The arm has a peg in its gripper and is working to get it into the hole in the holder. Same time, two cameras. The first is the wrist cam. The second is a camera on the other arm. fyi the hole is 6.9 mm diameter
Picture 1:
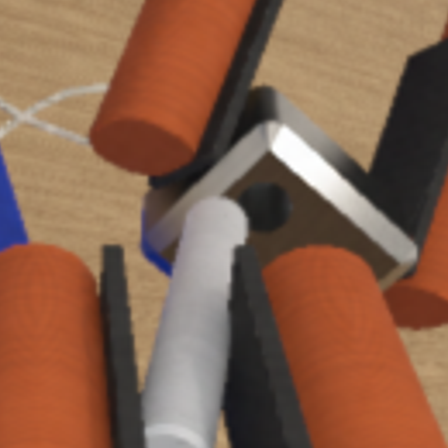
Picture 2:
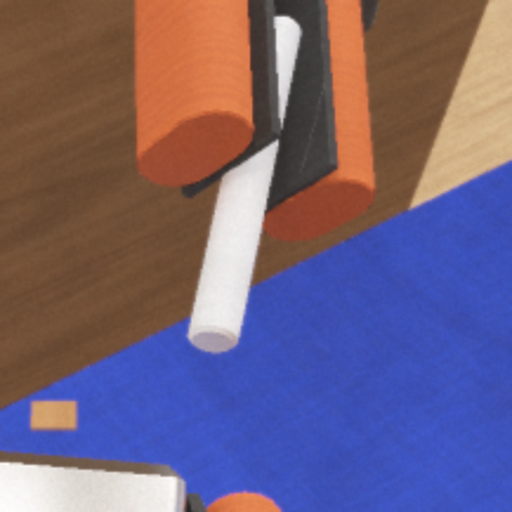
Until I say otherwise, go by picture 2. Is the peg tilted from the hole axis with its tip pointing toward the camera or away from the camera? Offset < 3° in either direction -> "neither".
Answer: neither

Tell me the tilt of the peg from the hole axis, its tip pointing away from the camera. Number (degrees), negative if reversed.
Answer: -1.5
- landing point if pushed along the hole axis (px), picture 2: [200, 482]
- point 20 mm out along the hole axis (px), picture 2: [141, 341]
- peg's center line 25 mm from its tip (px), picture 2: [244, 186]
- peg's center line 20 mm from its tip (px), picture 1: [201, 296]
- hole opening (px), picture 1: [263, 207]
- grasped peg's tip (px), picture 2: [212, 342]
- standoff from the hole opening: 20 mm
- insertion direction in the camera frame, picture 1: [0.12, -0.44, 0.89]
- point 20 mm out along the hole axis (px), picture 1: [273, 279]
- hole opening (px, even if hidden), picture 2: [127, 477]

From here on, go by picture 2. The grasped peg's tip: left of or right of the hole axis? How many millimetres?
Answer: right, 9 mm
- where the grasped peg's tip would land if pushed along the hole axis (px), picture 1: [212, 156]
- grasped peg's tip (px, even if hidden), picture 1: [216, 223]

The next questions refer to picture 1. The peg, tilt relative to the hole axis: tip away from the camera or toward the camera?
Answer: away

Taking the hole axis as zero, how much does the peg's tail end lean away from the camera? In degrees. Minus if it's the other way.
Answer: -4.0
